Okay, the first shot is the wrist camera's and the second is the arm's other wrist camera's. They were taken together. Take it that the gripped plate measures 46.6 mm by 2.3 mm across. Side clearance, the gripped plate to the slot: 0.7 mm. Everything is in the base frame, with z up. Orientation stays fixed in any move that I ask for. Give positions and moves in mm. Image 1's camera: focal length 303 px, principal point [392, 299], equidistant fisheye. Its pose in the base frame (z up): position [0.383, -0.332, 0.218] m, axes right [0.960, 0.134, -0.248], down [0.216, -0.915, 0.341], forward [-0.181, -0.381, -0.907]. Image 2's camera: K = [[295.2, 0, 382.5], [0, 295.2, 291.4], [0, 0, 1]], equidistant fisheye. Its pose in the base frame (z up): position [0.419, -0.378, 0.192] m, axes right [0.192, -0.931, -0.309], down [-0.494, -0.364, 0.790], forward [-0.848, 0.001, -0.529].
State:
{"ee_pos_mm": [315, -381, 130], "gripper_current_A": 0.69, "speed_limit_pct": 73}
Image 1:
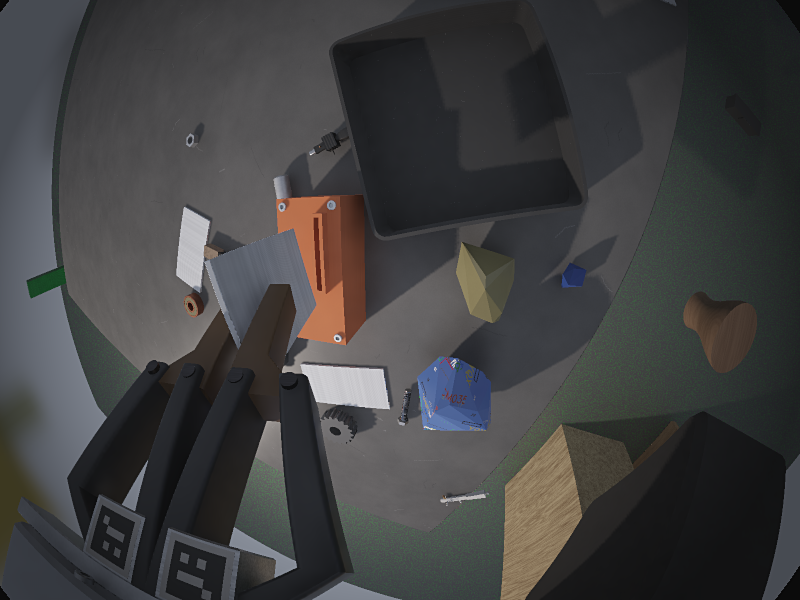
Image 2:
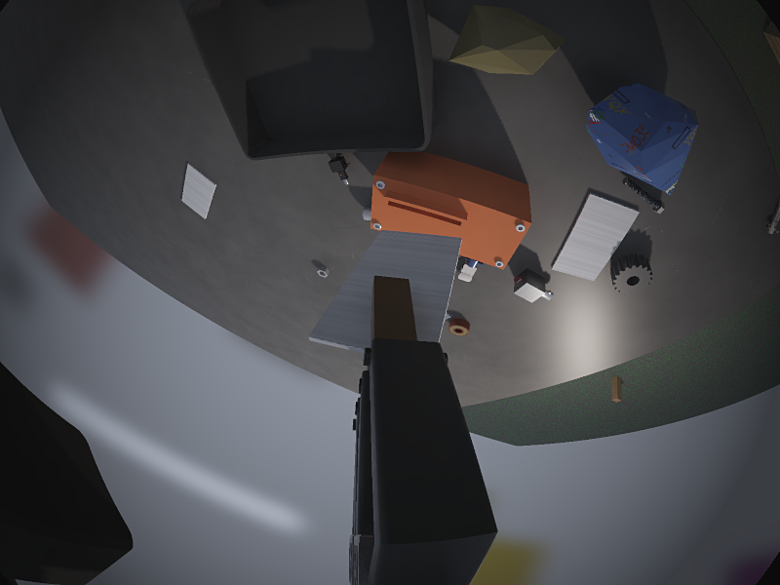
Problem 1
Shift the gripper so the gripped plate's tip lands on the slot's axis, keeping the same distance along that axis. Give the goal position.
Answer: [312, -379, 130]
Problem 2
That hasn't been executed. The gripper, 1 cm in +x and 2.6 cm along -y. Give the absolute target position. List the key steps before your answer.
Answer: Now at [315, -381, 130]
Move by [10, -26, 0]
x: 315 + 10 = 325
y: -381 - 26 = -407
z: 130 + 0 = 130
Answer: [325, -407, 130]
